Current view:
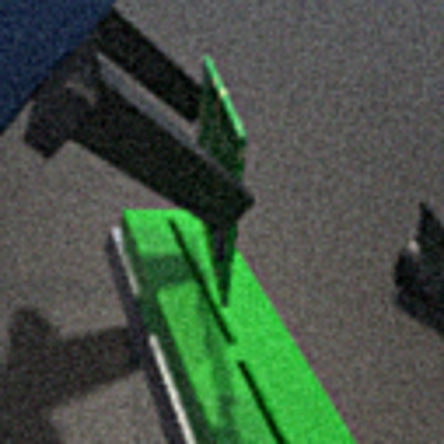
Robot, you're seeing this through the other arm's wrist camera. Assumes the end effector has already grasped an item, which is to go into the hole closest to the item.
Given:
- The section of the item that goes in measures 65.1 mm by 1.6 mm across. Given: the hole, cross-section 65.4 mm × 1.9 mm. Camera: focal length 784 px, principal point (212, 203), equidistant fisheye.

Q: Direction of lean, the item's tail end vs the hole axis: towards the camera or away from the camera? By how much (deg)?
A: 1° towards

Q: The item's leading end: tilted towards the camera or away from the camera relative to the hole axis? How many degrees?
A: 1° away

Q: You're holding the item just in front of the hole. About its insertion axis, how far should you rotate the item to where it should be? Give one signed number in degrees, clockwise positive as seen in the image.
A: -9°

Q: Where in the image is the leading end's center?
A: (207, 241)

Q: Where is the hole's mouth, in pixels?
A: (197, 273)

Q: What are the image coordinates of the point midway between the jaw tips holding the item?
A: (218, 154)

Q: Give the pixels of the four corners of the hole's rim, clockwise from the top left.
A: (168, 220), (174, 220), (234, 341), (227, 341)

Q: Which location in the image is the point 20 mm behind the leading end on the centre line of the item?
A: (214, 172)

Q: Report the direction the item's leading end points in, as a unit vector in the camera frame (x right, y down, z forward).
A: [-0.09, 0.90, 0.42]

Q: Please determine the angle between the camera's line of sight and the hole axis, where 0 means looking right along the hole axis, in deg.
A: 61

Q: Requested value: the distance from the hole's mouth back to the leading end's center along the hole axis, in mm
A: 10.1

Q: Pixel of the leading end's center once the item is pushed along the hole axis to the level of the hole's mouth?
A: (201, 273)

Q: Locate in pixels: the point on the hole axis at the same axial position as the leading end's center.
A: (203, 241)
